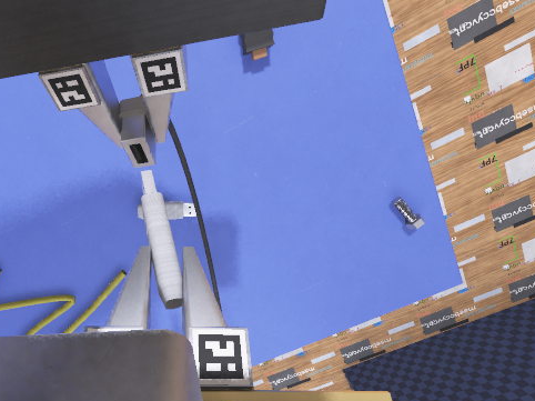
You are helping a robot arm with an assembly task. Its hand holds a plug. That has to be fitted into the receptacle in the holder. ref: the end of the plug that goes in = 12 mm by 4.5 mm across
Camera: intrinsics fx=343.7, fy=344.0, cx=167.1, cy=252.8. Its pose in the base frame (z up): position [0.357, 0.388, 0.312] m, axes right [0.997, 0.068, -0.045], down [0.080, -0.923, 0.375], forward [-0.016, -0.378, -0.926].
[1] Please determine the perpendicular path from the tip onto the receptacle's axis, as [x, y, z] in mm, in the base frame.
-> [-3.9, -3.2, -2.6]
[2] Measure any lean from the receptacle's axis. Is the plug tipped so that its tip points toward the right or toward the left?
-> Its tip points toward the left.
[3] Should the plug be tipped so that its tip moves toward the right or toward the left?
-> Its tip should move toward the right.
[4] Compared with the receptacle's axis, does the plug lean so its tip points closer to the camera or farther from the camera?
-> Farther
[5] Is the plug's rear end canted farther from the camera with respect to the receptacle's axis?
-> No
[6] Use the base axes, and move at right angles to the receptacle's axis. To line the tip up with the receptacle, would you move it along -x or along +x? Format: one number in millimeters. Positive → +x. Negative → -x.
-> -4
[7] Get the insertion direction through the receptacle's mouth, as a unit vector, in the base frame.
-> [-0.09, 0.69, -0.72]
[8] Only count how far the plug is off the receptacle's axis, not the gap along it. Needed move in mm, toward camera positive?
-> -4 mm
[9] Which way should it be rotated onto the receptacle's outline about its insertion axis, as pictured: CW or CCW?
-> CCW
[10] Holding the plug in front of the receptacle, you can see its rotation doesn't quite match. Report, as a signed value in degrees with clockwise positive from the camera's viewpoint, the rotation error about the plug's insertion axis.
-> +14 degrees
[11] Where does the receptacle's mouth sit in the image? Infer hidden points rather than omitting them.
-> (139, 153)
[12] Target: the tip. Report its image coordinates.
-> (146, 179)
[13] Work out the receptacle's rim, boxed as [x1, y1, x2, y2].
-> [128, 143, 148, 164]
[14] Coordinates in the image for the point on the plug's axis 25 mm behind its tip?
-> (158, 232)
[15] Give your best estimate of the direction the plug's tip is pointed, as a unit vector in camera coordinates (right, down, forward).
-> [-0.20, -0.88, 0.43]
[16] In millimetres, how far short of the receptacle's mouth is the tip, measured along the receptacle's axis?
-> 17 mm
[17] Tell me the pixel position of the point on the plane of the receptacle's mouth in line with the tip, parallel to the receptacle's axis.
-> (147, 147)
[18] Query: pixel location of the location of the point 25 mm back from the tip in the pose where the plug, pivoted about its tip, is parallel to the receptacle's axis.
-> (145, 234)
